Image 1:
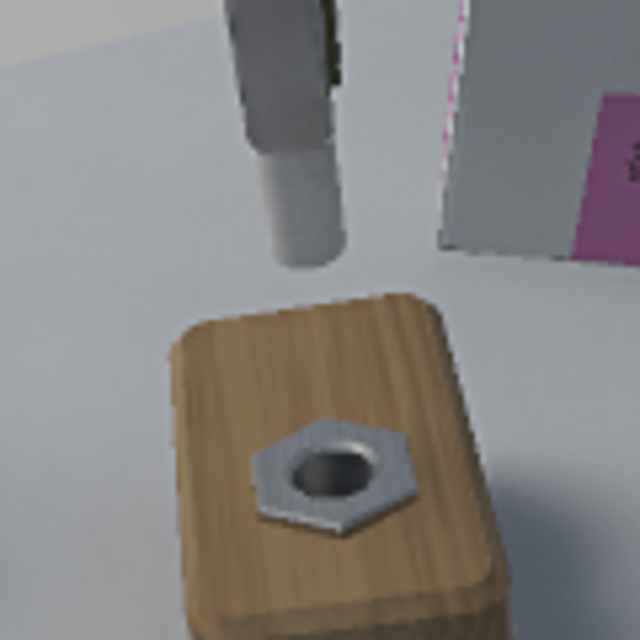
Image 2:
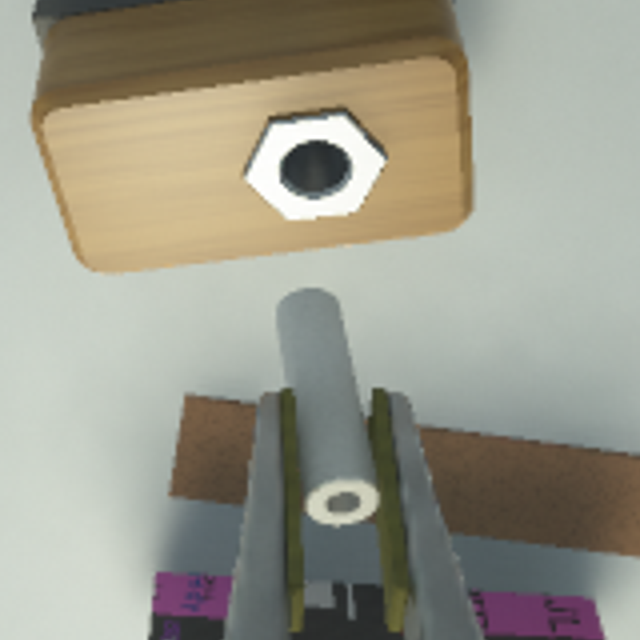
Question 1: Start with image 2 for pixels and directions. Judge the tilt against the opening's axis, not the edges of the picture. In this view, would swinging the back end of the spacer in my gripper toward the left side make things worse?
No

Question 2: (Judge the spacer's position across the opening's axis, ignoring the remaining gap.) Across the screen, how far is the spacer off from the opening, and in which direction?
2 mm to the left

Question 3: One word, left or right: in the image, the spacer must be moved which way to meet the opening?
right
